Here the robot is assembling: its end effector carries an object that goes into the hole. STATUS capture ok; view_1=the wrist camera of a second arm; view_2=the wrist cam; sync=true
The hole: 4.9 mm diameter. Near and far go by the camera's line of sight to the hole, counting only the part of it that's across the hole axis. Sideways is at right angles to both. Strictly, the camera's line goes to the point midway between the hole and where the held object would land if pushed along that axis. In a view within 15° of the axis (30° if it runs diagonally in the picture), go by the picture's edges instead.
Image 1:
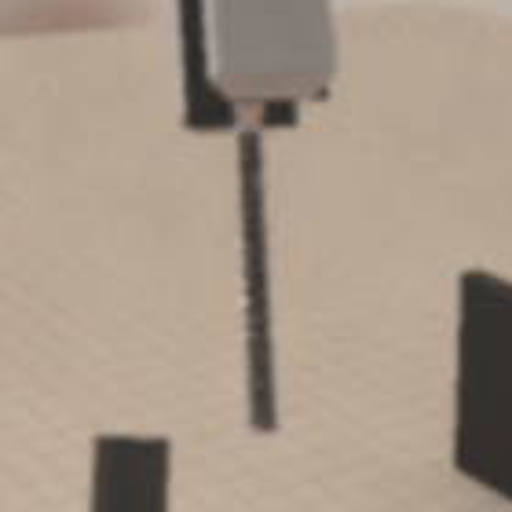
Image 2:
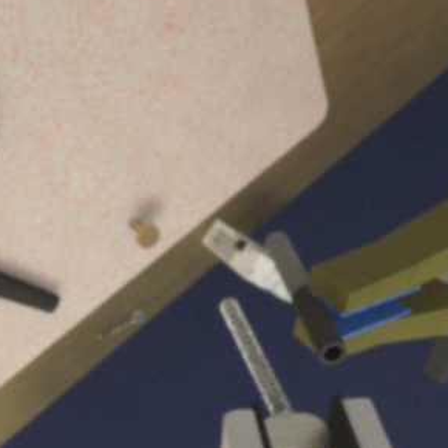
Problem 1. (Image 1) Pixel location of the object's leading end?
[263, 433]
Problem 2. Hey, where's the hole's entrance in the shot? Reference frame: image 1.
[132, 436]
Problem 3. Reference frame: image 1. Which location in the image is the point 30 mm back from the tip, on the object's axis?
[250, 163]
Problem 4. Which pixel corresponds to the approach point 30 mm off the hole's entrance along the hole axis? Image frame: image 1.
[145, 120]
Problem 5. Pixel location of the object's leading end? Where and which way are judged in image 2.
[228, 304]
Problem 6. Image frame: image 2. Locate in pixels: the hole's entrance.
[333, 353]
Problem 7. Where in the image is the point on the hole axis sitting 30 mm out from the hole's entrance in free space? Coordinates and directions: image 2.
[378, 443]
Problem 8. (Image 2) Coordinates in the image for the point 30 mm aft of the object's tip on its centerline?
[277, 403]
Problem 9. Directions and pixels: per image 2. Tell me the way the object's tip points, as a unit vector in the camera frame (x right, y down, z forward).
[-0.29, -0.65, 0.70]
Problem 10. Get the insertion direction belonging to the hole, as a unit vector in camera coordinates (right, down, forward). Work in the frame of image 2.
[-0.17, -0.60, 0.78]
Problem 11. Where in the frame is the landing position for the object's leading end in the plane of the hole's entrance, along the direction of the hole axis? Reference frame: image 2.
[227, 301]
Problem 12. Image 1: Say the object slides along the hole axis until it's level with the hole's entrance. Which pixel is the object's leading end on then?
[263, 443]
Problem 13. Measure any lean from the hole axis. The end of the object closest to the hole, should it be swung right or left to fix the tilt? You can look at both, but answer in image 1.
It should be swung left.
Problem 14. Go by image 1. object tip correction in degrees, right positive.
-3.6
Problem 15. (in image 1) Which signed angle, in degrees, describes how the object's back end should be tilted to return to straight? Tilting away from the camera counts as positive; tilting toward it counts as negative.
+7.9°
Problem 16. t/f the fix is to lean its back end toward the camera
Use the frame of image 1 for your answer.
false
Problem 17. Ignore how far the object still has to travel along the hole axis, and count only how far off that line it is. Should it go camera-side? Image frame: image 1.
Yes.
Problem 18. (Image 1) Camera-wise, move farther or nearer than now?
Nearer
